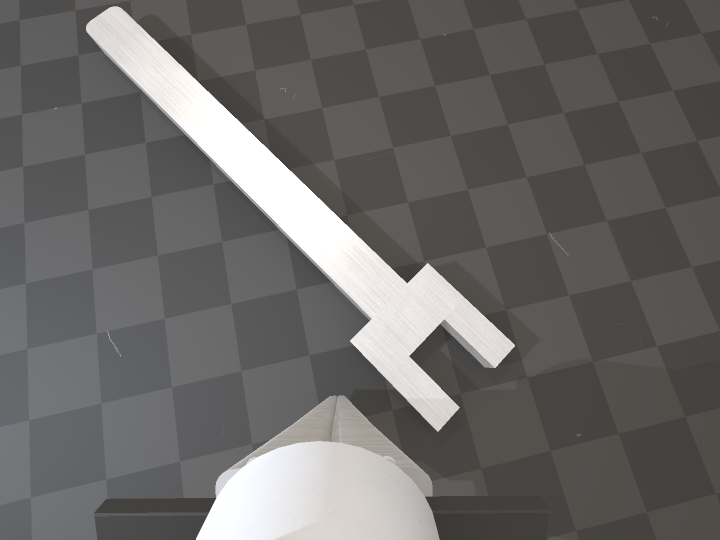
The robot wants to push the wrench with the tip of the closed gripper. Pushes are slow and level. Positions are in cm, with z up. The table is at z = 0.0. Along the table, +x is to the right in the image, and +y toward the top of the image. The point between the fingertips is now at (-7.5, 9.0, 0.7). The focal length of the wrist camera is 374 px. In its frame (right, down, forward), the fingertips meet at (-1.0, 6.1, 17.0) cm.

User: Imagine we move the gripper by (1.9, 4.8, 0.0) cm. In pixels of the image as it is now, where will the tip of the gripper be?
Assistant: (378, 299)

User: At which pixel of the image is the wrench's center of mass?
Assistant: (285, 201)

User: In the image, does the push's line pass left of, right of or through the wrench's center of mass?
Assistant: Right of it

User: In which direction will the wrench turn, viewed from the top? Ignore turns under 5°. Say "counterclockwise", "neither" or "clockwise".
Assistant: counterclockwise
